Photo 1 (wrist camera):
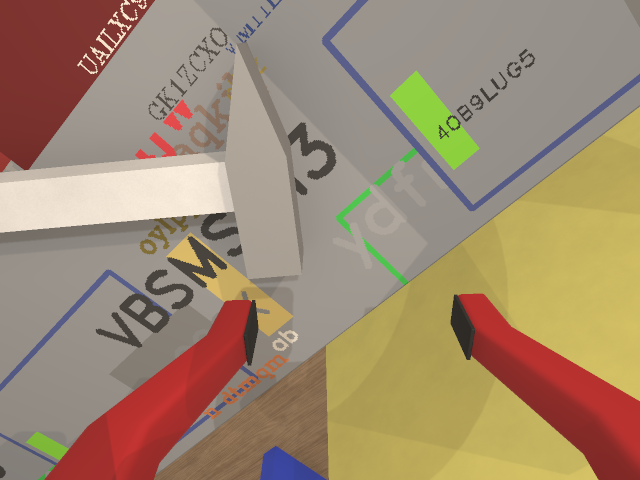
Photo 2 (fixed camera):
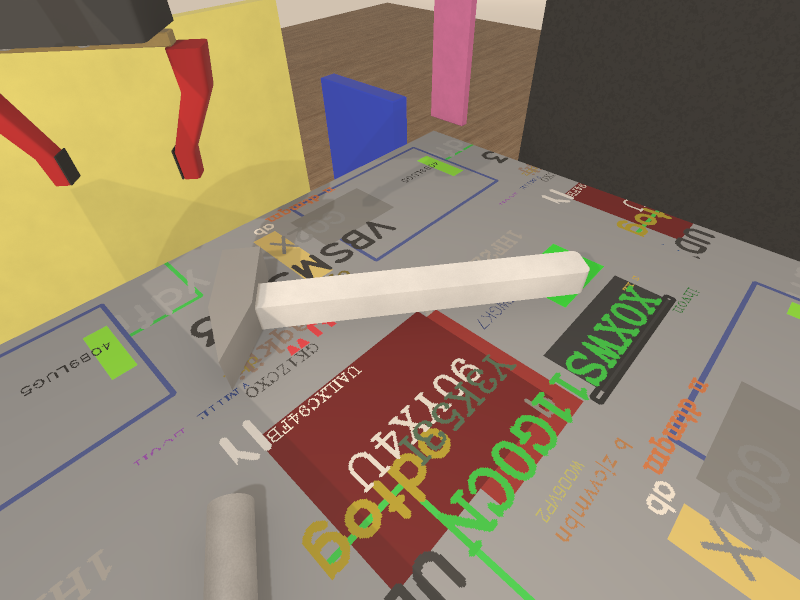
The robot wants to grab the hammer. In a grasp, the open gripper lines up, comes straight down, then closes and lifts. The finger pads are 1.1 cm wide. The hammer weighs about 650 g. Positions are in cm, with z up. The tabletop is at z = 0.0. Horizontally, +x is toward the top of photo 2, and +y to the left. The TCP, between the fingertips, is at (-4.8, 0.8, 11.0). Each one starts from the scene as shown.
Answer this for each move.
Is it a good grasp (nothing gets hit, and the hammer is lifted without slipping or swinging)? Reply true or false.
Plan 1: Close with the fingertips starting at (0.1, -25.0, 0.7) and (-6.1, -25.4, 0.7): false
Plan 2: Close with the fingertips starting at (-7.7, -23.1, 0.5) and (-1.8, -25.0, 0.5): false
